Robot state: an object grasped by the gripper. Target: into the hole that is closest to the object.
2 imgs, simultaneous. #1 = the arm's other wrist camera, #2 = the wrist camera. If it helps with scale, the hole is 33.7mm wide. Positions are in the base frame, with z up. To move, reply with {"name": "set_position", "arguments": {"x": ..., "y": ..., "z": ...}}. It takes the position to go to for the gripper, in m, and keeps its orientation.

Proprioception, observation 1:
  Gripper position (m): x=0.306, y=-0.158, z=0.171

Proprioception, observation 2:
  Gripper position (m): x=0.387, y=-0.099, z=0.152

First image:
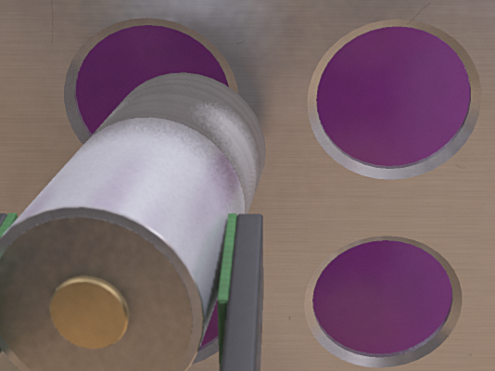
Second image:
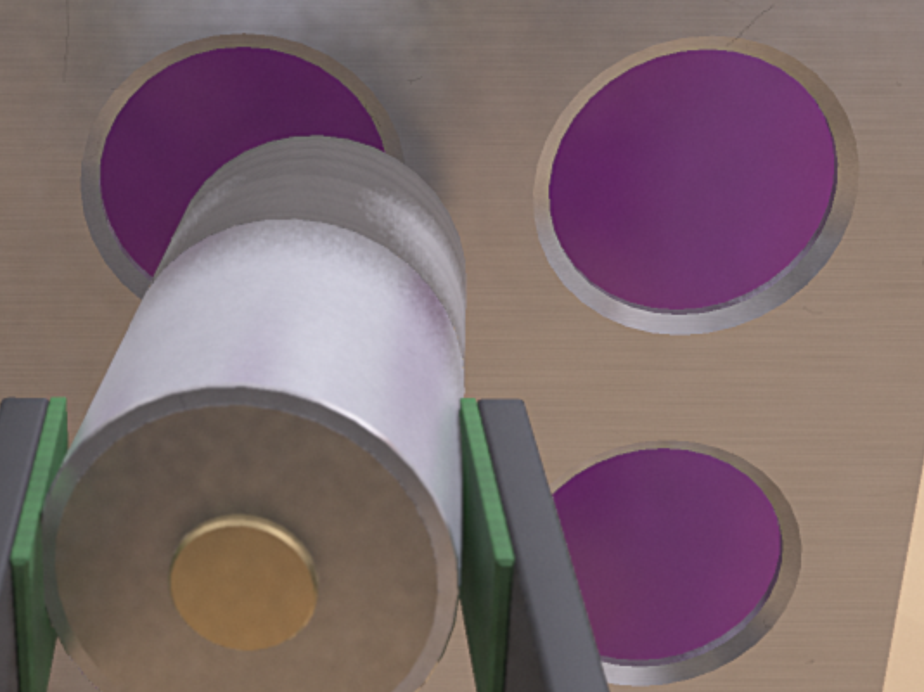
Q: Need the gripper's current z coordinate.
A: 0.152 m
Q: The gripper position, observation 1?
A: x=0.306, y=-0.158, z=0.171
